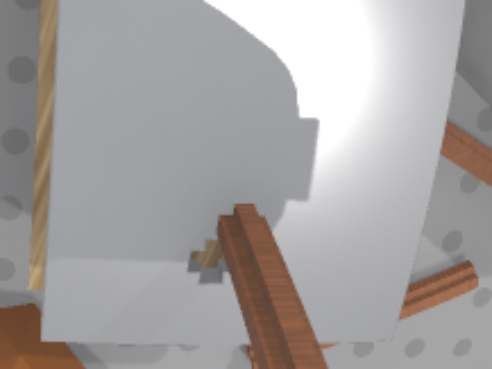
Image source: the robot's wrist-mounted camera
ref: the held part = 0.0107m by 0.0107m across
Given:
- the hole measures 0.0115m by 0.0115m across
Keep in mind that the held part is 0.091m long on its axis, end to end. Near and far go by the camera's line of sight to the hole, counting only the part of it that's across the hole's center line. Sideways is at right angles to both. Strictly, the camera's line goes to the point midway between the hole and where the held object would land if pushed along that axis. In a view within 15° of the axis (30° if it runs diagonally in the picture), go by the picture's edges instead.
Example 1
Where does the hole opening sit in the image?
[214, 262]
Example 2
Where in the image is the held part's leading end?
[240, 223]
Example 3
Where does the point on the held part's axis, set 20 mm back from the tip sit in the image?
[259, 274]
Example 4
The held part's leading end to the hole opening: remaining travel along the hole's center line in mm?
0.6 mm
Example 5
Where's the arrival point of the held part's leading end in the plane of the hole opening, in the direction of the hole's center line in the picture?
[239, 222]
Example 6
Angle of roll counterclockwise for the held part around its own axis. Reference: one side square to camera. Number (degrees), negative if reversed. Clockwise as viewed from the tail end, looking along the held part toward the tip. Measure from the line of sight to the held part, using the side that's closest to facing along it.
-27.7
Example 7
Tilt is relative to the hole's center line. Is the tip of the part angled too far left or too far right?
Too far right
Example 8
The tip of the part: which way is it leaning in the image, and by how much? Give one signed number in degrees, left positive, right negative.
-3.0°
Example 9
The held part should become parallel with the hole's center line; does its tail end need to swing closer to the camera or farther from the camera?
Closer
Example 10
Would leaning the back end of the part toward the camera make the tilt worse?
No
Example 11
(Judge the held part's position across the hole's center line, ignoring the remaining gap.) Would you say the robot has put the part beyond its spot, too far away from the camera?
No
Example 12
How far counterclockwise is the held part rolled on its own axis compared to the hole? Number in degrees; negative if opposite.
0.0
